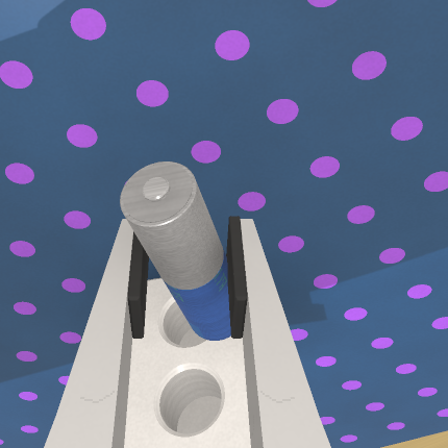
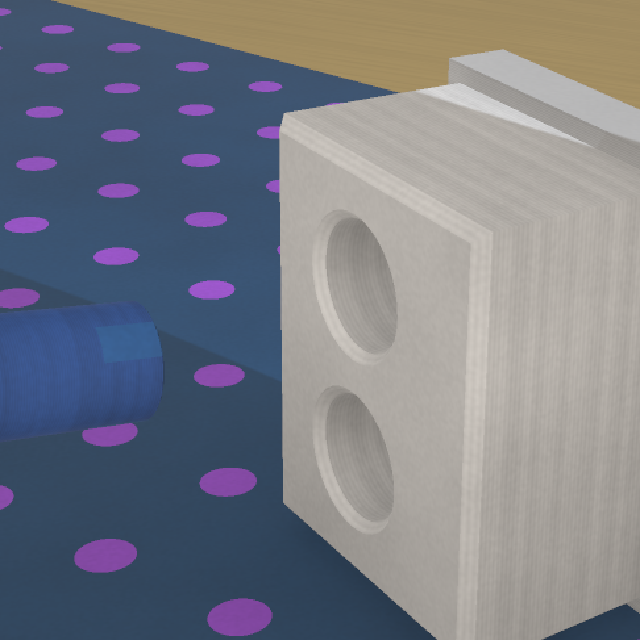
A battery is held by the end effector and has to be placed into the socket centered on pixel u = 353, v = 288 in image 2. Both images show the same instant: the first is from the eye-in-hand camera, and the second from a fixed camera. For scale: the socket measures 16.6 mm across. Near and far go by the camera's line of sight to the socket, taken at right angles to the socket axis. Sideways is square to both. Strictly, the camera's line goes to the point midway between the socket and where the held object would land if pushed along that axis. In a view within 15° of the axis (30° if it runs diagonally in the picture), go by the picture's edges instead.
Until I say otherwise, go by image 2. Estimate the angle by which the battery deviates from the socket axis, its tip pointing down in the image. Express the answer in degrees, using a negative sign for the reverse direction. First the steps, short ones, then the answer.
Tip at (139, 360)
10 mm back along its center line: (56, 370)
If it were straight, that would be at (57, 381)
The difference has a component of 11.1 px up in the image
At about 8.76 px/mm, that's 11.1 / 8.76 = 1.3 mm
Its rear end leans asin(1.3 / 10) = 7° that way, so its tip points down in the image
Final answer: 7

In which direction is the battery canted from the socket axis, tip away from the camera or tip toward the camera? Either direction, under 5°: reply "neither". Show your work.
If it were straight, the battery would be seen about 69° from end-on
It's seen about 66° from end-on
Its rear end leans 69 - 66 = 3° toward the camera, so its tip points away from the camera
Final answer: neither

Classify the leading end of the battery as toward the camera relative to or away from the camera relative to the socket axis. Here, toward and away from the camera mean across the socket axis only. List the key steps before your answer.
Image 2: tip at (139, 360), socket at (353, 288)
Image 1: tip at (217, 312), socket at (188, 397)
Let g be the gap along the axis, d the offset away from image 2's camera, and s the offset downward in image 2
s ≈ 2.1 mm
In image 2 it looks 26.1 mm out along the axis: 0.88 g + 0.48 d = 26.1
In image 1 it looks 16.0 mm across the axis (right is positive): 1.0 d + 0.02 s = 16.0
Solving: g = 21.0 mm, d = 16.0 mm
Final answer: away

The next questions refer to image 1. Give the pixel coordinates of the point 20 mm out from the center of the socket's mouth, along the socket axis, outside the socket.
(165, 358)

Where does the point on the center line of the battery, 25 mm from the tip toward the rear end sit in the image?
(191, 261)

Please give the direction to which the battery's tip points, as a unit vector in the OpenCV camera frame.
[0.25, 0.66, 0.71]

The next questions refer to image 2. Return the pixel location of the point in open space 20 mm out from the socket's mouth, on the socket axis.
(197, 327)

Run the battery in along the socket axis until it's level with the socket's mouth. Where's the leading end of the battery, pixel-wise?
(297, 319)

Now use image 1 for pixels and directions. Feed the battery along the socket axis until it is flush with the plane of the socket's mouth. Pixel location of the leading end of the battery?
(236, 355)
